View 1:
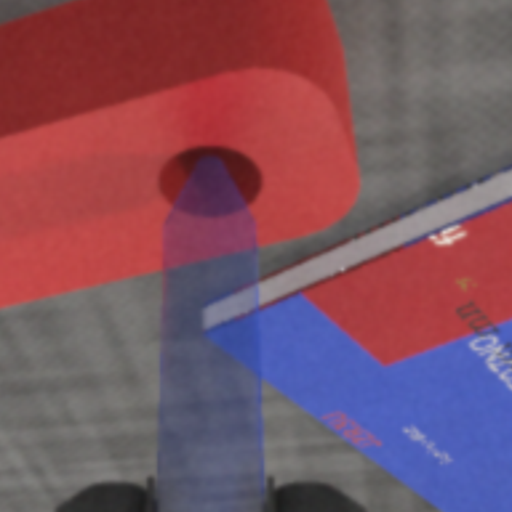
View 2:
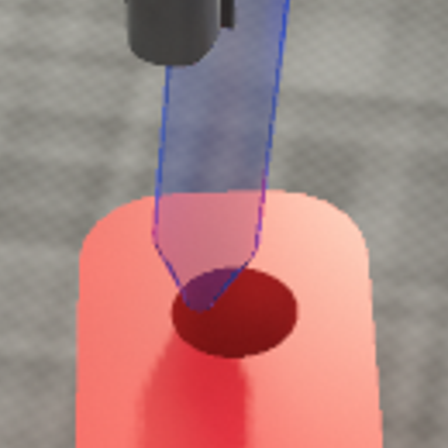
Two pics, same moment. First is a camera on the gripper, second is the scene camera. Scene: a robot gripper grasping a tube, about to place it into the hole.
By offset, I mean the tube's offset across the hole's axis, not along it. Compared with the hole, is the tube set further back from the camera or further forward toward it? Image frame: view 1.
Further forward

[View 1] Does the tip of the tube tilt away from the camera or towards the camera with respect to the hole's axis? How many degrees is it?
towards, 6.3°
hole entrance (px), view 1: (210, 182)
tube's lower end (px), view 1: (209, 163)
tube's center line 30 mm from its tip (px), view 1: (210, 424)
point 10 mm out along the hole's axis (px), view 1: (210, 253)
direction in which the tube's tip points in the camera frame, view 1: [0.00, -0.86, 0.52]
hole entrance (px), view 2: (234, 312)
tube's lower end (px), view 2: (199, 301)
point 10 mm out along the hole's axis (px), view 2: (232, 230)
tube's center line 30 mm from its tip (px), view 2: (225, 51)
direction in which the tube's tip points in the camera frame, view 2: [-0.13, 0.64, 0.76]
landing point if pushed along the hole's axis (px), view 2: (199, 303)
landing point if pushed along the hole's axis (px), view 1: (209, 161)
